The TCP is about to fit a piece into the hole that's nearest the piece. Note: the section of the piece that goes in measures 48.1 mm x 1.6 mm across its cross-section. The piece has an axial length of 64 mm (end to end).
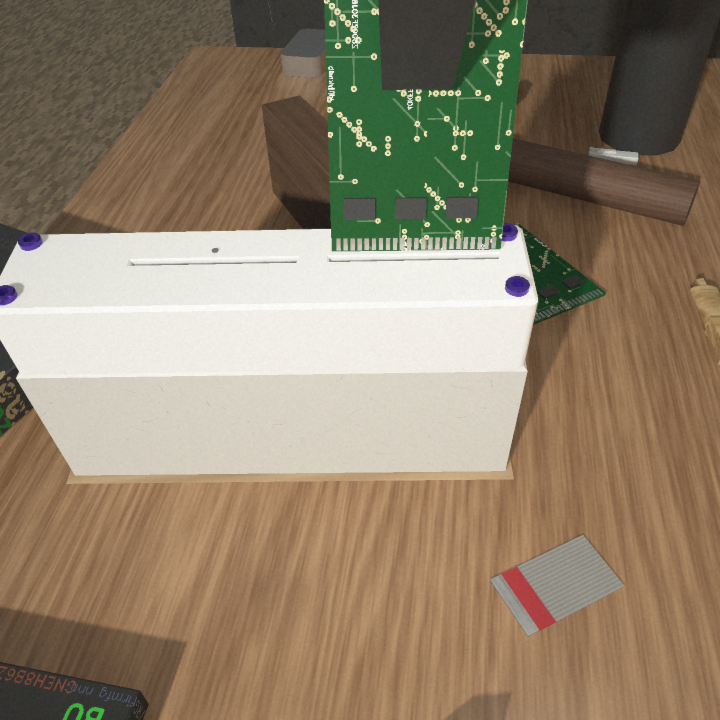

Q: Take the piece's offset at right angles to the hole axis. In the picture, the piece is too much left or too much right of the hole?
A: Too much right
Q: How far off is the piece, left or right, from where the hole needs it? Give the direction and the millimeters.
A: 1 mm right
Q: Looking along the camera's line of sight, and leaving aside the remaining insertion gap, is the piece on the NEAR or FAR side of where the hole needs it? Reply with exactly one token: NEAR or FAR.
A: FAR
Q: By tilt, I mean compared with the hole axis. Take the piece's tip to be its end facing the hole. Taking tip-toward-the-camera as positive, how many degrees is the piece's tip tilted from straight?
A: 15.8 degrees
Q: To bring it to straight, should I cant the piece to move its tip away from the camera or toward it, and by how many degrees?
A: Tip away from the camera, 15.8°
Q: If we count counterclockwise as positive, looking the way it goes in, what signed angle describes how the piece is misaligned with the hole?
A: 1.6°
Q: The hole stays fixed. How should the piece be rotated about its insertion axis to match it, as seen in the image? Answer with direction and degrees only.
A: clockwise 1.6 degrees
